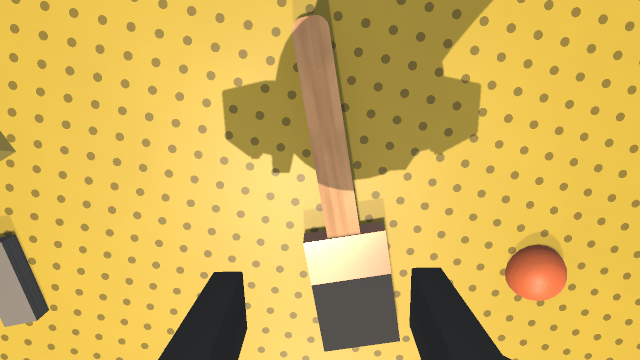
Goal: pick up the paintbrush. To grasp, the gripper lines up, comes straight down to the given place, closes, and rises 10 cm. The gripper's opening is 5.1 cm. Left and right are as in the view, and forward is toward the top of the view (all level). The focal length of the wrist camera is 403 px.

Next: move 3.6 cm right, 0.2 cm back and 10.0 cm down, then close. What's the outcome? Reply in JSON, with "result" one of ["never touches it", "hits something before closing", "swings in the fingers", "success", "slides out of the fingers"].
{"result": "hits something before closing"}

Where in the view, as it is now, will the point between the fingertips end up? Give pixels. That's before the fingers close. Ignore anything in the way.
(391, 202)
